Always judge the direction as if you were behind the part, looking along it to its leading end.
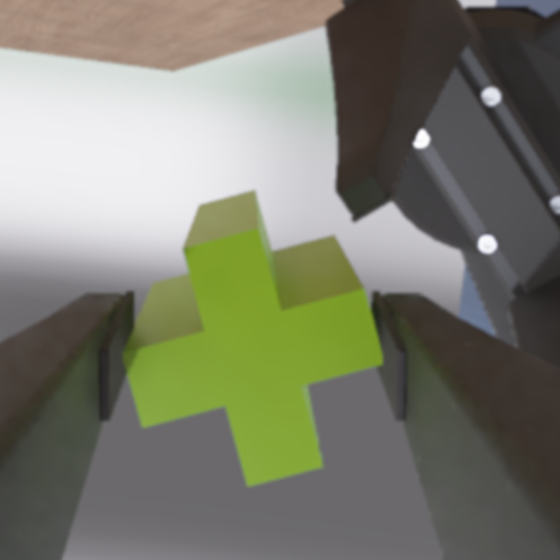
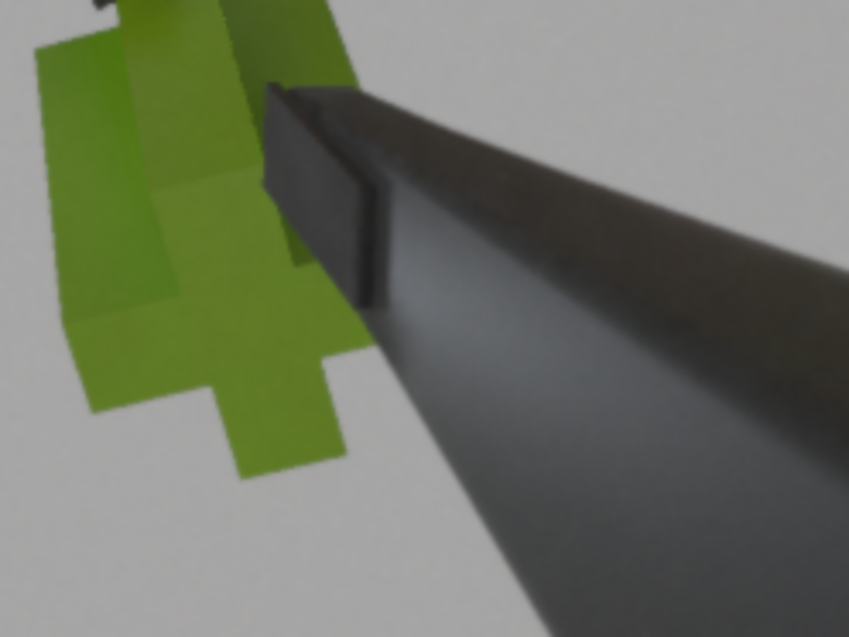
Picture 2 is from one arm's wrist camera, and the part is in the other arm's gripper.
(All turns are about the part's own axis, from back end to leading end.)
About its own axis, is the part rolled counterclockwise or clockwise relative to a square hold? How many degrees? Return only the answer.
counterclockwise, 15°

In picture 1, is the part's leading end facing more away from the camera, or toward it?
away

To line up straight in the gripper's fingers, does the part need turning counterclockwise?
no
